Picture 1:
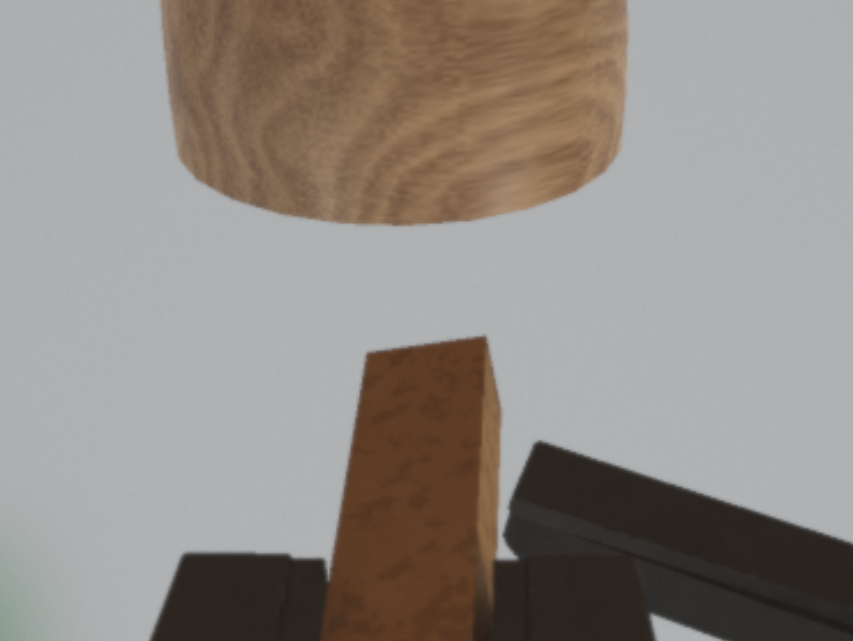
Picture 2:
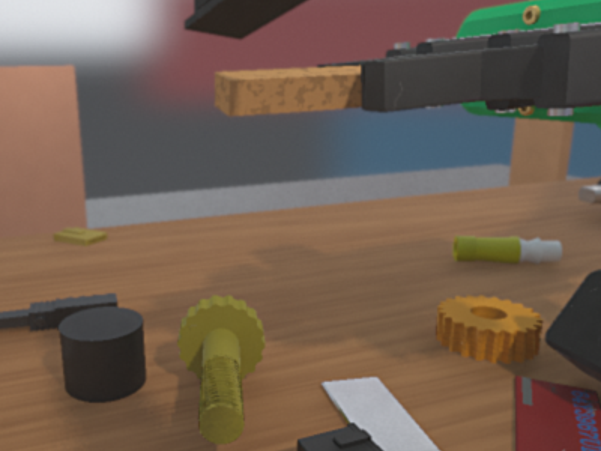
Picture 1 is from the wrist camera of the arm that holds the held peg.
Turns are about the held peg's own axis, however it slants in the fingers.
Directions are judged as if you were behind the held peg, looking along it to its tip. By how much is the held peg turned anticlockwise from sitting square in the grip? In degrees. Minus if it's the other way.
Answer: 10
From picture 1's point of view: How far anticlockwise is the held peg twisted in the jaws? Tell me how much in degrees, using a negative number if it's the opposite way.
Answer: 10
